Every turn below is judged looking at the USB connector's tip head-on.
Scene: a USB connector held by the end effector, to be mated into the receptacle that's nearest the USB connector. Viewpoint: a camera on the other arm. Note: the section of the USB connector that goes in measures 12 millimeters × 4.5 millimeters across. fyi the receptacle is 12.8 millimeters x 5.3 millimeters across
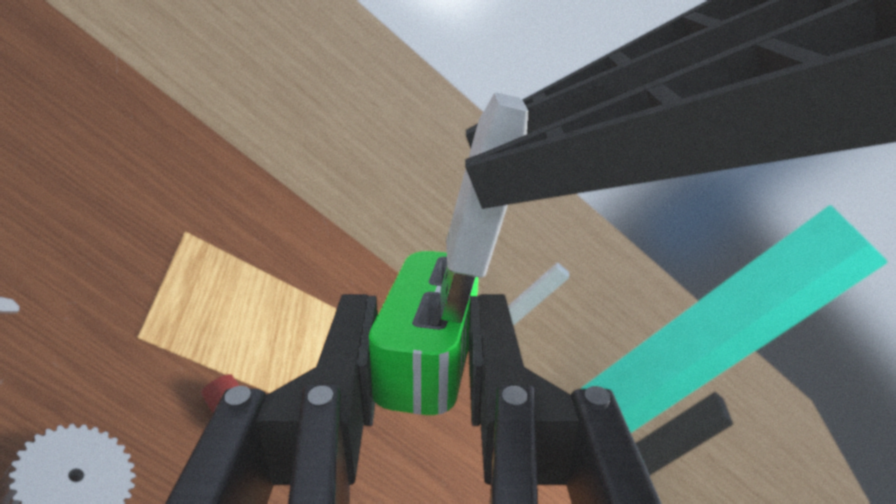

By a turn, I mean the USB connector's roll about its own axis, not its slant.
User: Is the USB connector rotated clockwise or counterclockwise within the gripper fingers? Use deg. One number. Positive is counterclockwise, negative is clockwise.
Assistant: -3.4
